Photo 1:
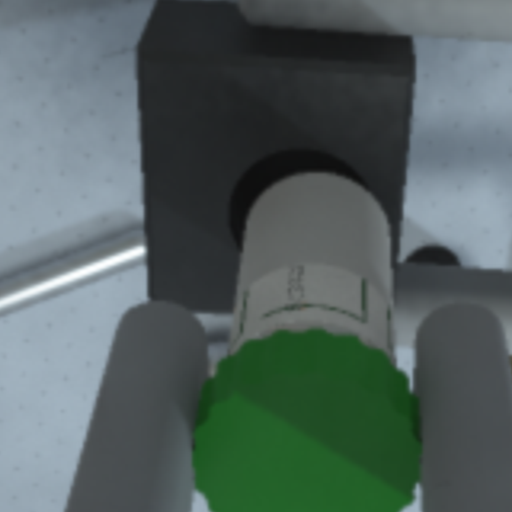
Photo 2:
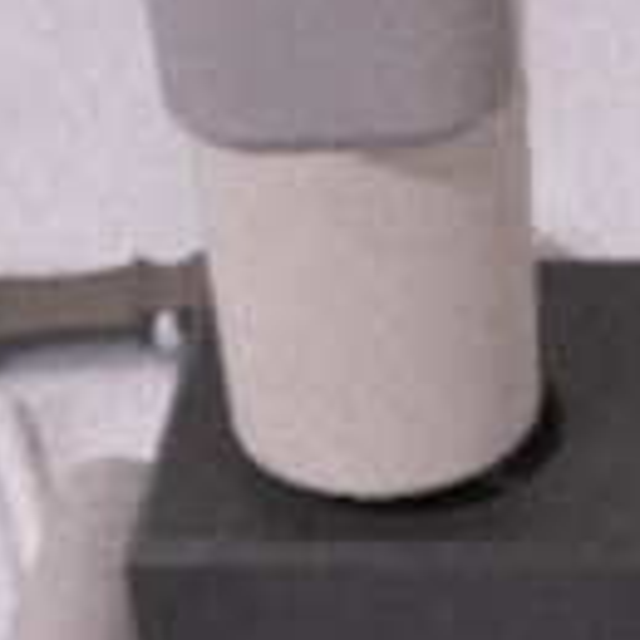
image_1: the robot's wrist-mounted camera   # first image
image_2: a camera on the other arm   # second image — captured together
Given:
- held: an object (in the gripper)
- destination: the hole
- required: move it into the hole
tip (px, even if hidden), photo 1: [317, 235]
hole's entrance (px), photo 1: [302, 218]
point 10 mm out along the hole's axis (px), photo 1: [300, 243]
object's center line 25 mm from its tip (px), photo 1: [314, 311]
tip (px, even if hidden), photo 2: [387, 409]
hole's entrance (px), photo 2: [412, 418]
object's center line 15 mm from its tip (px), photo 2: [372, 257]
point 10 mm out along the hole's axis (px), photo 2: [408, 322]
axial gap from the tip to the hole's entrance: 3.1 mm
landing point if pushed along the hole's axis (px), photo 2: [389, 438]
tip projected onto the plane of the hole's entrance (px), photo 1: [318, 228]
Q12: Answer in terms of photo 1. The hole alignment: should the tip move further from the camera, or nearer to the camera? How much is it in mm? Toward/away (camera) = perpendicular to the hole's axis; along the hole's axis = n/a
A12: 1.8 mm nearer
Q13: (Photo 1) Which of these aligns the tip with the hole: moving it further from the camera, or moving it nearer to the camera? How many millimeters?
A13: 1.8 mm nearer
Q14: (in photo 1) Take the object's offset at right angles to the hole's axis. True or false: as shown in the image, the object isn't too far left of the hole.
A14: True
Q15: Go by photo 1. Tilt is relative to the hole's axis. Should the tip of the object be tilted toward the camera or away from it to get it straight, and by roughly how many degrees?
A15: Away from the camera, 2°
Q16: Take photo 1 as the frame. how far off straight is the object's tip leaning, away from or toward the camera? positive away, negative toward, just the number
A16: -2°
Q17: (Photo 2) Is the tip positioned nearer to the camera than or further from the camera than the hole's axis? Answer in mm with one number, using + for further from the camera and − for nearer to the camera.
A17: -2.8
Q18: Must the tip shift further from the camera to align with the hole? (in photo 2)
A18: yes
